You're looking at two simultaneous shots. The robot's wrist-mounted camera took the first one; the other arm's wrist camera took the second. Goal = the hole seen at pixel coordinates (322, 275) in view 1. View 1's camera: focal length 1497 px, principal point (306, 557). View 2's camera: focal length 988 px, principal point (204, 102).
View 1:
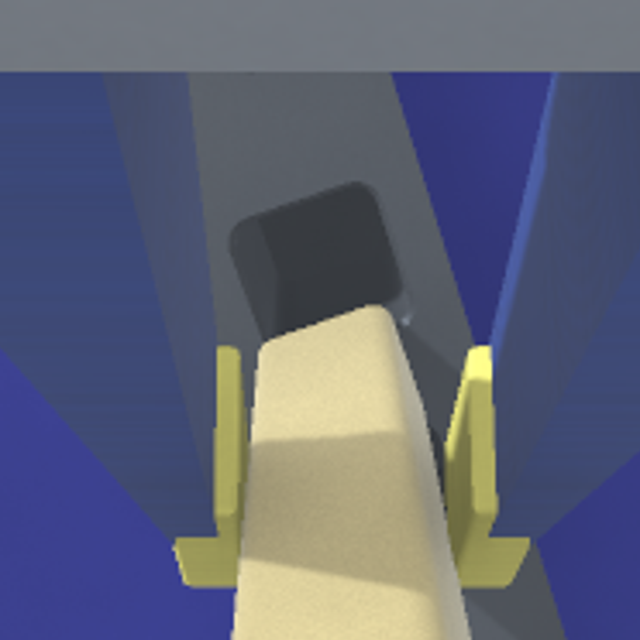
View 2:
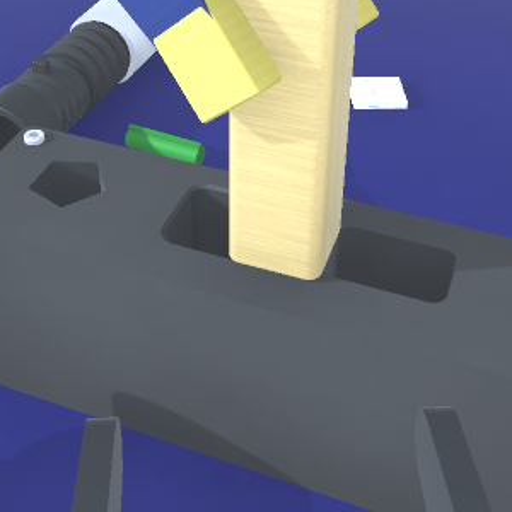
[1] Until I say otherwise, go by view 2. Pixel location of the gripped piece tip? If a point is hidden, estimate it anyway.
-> (285, 244)

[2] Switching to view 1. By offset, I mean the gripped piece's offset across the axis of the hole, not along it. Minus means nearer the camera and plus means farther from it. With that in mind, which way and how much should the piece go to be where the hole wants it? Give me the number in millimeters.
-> -17 mm

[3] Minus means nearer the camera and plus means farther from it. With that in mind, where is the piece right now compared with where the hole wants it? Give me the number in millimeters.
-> +17 mm

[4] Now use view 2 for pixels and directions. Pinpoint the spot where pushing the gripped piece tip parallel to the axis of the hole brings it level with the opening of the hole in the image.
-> (285, 244)

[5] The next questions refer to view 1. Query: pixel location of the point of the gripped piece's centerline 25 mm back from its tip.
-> (345, 445)

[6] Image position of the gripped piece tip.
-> (341, 383)

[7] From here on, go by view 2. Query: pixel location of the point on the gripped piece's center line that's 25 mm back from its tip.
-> (289, 153)

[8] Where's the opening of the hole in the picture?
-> (220, 220)

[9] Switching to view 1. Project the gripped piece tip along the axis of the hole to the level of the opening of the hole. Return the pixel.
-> (341, 383)

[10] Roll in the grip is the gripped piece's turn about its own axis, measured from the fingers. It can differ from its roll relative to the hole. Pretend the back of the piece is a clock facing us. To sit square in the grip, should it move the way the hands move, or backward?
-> It should move the way the hands move, 19.9°.

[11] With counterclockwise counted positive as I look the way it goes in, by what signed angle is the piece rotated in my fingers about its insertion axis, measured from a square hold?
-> 19.9°

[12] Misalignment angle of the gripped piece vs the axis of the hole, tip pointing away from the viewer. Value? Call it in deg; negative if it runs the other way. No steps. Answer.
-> 0.0

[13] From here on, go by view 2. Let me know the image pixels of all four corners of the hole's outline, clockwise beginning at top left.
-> (195, 183), (279, 203), (247, 261), (158, 237)

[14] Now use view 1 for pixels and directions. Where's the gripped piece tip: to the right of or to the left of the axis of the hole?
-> Right

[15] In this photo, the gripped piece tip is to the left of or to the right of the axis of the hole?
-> Right

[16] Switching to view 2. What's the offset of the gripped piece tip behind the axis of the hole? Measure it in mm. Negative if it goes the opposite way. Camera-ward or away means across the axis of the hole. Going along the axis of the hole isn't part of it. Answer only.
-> -8

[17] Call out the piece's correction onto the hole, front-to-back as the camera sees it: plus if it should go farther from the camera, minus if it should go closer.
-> +8 mm

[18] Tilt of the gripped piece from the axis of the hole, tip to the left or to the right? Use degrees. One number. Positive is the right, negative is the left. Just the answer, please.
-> 0.0

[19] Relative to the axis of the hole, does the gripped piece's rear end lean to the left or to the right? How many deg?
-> 0.0°
